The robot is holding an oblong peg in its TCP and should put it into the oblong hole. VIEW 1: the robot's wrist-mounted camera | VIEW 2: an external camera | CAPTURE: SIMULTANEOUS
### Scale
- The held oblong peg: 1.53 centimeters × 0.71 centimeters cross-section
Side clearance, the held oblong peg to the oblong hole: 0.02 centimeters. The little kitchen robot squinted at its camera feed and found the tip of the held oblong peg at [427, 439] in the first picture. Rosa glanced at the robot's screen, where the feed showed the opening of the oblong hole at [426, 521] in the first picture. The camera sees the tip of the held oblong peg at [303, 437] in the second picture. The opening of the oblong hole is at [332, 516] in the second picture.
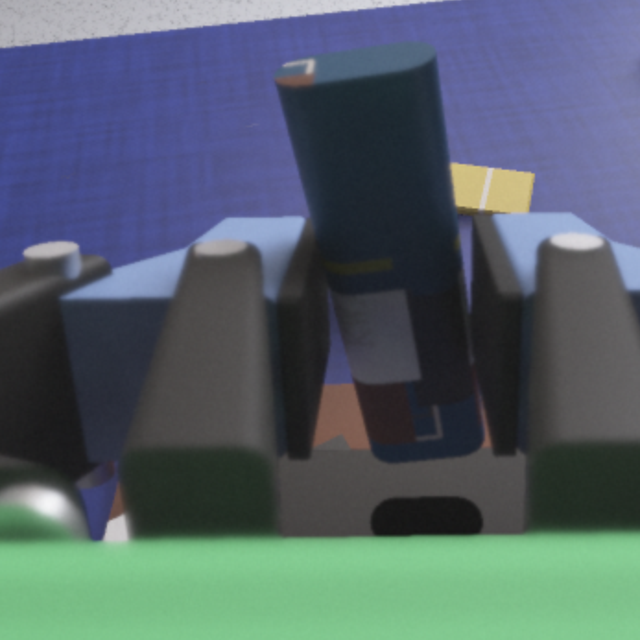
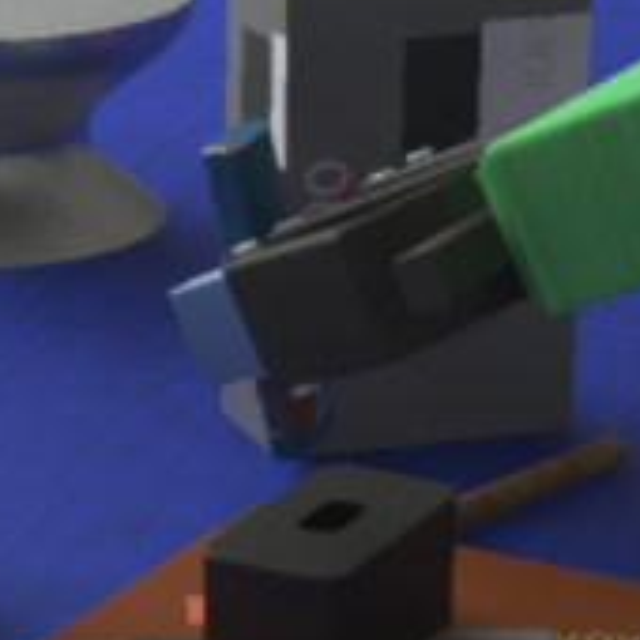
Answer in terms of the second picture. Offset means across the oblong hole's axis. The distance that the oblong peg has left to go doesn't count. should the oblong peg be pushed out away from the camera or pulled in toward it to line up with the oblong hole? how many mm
pulled in toward the camera, 2 mm
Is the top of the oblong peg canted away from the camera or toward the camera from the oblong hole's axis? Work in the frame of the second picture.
toward
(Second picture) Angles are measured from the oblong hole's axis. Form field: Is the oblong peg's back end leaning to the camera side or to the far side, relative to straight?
The back end leans 3.0° to the camera side.
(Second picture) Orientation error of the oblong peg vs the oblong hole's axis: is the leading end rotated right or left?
right
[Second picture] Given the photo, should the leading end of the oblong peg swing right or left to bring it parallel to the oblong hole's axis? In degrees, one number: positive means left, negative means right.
12.7
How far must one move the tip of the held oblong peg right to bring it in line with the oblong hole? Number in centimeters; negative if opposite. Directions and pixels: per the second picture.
0.5
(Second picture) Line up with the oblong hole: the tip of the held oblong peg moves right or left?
right
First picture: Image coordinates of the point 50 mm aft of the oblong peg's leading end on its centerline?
[358, 82]
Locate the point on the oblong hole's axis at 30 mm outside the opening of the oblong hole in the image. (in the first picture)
[430, 396]
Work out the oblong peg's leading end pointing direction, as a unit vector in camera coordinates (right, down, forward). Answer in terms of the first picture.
[0.15, 0.79, 0.60]
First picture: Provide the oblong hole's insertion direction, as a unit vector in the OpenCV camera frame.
[0.01, 0.67, 0.74]
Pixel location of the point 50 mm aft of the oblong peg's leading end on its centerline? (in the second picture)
[238, 149]
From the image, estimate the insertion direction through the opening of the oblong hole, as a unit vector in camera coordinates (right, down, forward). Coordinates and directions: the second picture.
[0.04, 0.96, 0.29]
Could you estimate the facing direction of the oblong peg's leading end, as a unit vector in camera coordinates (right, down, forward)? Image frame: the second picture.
[0.27, 0.92, 0.28]
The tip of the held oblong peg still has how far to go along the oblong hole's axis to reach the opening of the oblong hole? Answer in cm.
1.2 cm
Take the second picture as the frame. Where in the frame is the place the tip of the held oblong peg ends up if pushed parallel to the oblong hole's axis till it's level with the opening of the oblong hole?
[302, 510]
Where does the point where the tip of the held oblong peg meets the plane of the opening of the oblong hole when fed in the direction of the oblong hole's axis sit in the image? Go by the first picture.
[426, 486]
